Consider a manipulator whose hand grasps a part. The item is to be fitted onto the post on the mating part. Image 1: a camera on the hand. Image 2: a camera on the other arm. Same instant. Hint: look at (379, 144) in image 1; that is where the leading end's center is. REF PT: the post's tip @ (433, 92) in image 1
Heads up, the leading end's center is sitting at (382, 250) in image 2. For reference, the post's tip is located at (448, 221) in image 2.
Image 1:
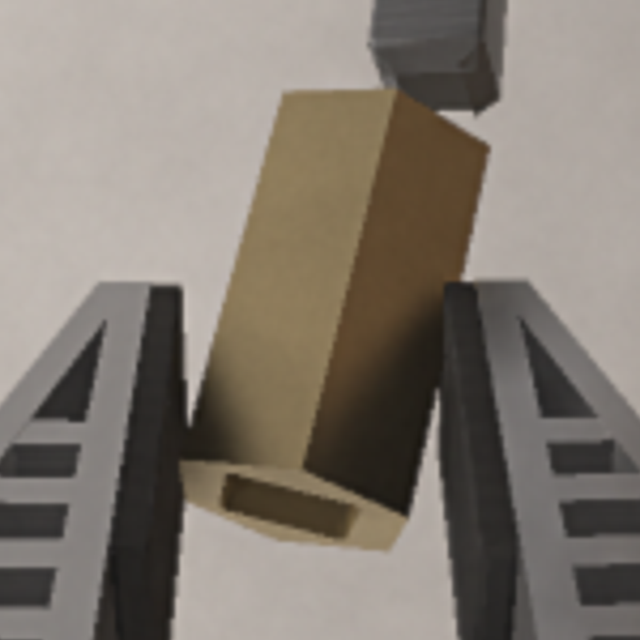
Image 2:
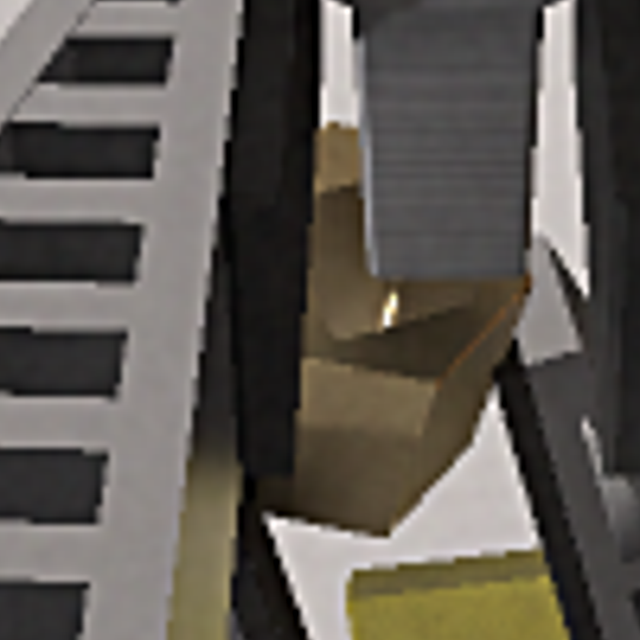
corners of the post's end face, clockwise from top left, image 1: (376, 67), (472, 63), (488, 117), (396, 120)
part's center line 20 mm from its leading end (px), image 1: (322, 371)
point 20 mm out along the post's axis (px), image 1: (410, 313)
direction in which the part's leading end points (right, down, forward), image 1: [0.23, -0.84, 0.50]
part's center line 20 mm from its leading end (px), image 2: (353, 366)
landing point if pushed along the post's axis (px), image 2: (380, 218)
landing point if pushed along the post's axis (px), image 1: (384, 95)

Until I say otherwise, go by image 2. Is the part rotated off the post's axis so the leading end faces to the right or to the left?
right

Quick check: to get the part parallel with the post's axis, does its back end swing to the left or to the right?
right

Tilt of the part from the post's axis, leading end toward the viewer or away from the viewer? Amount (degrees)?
2 degrees toward

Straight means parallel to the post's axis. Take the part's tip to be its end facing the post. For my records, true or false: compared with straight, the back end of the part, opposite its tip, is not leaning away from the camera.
False

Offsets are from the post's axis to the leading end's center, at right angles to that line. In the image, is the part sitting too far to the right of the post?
No

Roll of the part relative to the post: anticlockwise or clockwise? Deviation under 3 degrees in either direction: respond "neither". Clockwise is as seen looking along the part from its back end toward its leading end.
clockwise

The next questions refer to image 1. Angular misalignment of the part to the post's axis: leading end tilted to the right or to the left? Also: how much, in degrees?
6 degrees right

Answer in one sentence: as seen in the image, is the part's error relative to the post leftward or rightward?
Its error is leftward.

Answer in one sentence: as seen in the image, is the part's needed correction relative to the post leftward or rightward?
Its needed correction is rightward.
